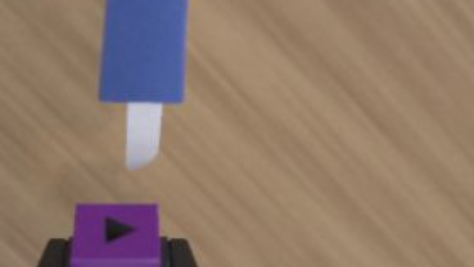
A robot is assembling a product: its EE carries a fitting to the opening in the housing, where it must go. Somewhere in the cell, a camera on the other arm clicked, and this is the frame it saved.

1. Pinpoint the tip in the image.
(135, 164)
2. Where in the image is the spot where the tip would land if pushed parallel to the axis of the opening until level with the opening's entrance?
(135, 216)
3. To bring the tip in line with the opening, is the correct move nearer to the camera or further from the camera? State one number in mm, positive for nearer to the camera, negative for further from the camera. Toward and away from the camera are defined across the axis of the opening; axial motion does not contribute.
2.9
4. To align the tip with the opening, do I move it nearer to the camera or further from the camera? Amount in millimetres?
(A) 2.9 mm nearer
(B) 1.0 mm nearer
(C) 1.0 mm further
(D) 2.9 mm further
A
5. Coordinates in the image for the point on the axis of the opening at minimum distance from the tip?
(115, 178)
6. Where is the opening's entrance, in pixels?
(116, 229)
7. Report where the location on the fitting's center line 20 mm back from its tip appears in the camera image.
(142, 50)
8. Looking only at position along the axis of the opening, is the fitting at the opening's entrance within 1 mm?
no
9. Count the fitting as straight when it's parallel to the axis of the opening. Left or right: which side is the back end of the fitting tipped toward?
Right
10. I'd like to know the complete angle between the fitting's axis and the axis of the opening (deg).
3°
